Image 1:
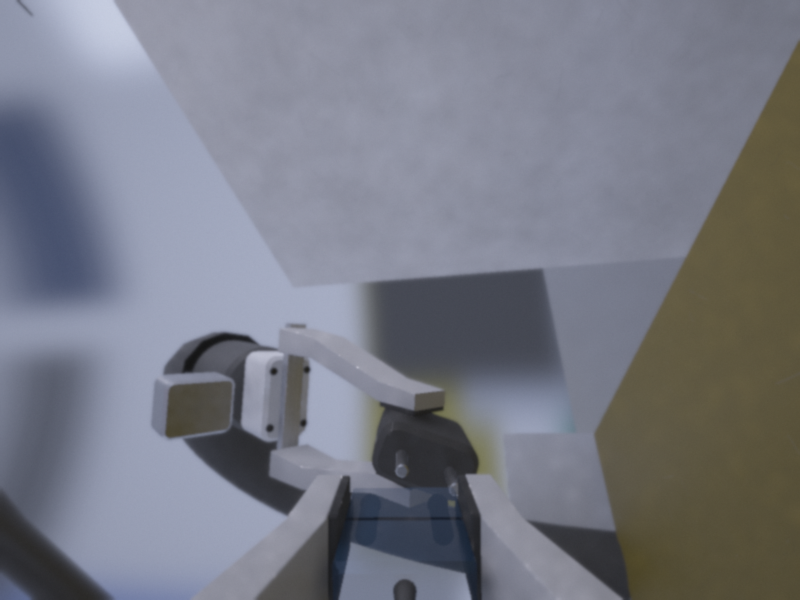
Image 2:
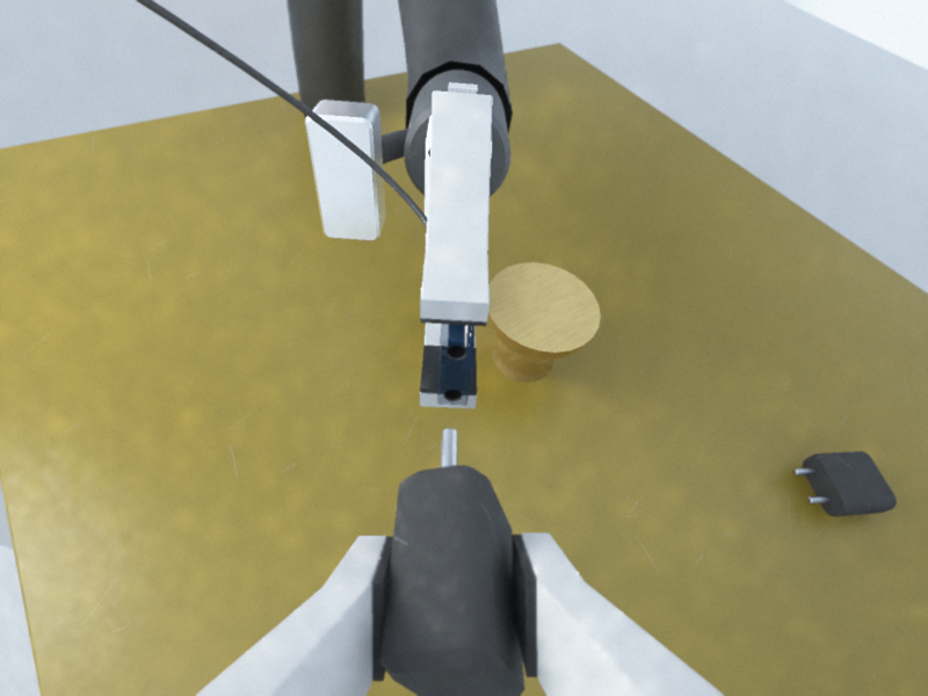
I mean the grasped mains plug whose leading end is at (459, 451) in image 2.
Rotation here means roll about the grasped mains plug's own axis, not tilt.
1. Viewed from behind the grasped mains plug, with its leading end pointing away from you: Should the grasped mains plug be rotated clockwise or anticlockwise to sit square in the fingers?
Clockwise
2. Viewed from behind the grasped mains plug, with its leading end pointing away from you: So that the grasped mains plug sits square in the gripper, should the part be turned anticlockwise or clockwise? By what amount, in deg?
Clockwise, 16 degrees
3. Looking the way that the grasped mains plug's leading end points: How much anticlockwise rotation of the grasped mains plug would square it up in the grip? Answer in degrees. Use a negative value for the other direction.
-16
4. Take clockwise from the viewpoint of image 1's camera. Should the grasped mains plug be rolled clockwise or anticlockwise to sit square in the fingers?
Anticlockwise
